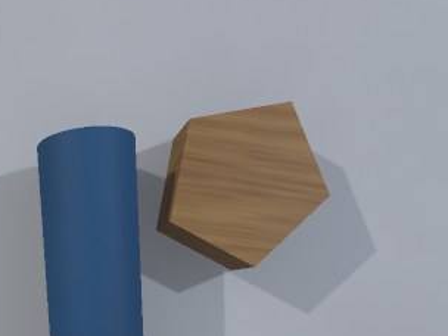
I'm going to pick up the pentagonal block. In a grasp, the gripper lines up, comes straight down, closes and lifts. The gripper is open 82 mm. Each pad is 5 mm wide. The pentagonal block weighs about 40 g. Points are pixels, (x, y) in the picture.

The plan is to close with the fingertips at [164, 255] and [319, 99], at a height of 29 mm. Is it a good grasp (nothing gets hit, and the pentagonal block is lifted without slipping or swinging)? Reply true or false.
false
